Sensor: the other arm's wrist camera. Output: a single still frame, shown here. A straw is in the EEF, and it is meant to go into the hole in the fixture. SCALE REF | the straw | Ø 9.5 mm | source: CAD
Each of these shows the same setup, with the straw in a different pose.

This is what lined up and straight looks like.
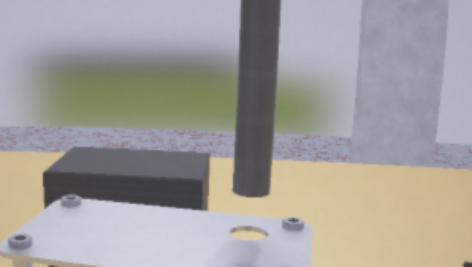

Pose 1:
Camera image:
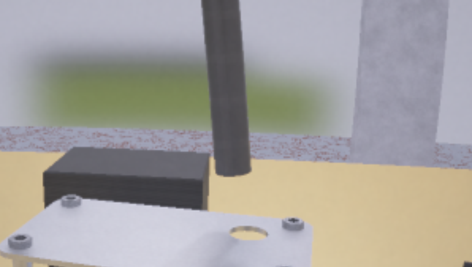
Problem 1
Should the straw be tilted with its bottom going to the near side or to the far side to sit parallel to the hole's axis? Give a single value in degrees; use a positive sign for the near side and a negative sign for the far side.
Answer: 0
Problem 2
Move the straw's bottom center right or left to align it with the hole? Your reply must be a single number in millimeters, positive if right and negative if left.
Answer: 4.8
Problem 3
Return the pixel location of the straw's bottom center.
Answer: (233, 171)
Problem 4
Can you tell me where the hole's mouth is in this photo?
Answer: (248, 232)

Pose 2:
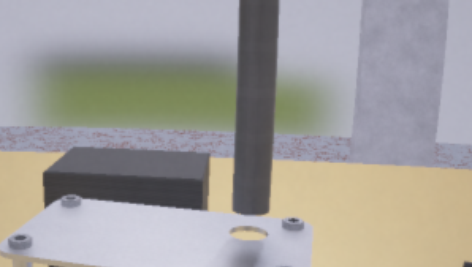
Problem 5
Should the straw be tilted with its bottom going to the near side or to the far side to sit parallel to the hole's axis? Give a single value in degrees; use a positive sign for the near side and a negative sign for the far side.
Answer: -1
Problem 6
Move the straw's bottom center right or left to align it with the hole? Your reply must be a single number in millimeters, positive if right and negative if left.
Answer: -0.2
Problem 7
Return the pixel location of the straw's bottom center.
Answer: (250, 209)
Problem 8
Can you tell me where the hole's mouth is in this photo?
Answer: (248, 232)

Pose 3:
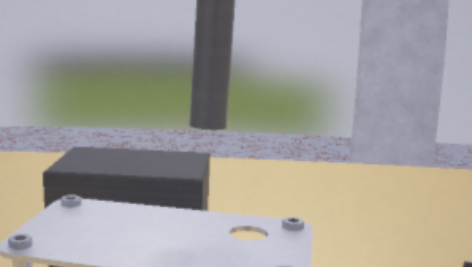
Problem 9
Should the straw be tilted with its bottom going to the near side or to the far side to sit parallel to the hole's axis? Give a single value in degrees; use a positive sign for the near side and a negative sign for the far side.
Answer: -1
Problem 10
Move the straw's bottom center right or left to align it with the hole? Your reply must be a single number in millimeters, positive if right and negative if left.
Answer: 11.7
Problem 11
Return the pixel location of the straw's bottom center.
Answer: (207, 126)
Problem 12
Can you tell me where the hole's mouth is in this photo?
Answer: (248, 232)

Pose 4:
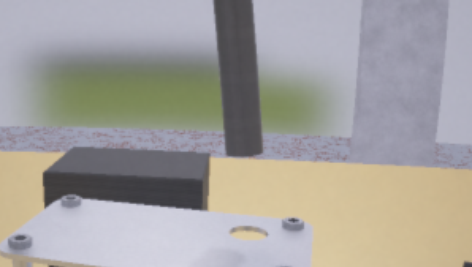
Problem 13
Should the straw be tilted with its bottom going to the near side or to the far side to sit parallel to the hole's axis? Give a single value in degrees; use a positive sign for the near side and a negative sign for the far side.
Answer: -1
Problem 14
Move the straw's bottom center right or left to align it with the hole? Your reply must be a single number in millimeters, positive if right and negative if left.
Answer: 2.2
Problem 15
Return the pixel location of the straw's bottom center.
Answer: (244, 152)
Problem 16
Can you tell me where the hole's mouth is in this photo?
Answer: (248, 232)

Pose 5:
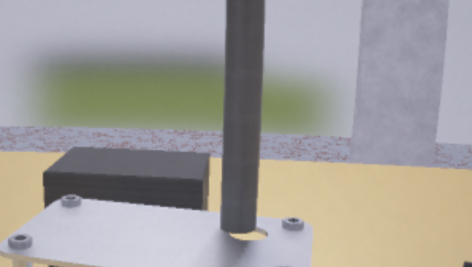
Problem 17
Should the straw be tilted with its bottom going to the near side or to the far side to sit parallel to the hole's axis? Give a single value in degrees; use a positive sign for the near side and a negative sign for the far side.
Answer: 0
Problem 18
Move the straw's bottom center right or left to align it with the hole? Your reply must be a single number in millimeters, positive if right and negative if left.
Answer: 2.8
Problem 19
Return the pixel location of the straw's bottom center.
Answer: (238, 227)
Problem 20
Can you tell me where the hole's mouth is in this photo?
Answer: (248, 232)

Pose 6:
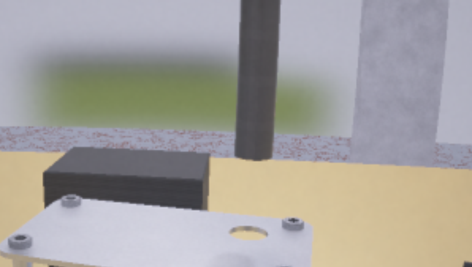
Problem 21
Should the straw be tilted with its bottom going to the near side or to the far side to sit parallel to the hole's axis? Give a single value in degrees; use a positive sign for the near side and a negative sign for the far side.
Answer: 0
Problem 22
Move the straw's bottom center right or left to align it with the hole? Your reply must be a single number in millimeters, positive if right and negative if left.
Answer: 0.0
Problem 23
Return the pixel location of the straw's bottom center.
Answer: (253, 155)
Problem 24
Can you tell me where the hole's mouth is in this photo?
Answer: (248, 232)

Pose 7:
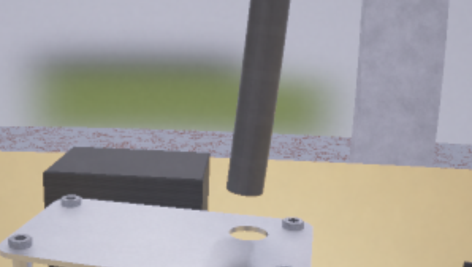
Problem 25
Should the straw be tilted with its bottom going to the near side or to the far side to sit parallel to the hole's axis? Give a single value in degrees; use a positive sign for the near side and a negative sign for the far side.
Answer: 0
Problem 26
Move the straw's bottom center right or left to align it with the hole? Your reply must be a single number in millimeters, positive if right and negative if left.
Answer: 1.7
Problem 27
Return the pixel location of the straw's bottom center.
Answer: (244, 190)
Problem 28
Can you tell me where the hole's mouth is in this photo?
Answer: (248, 232)
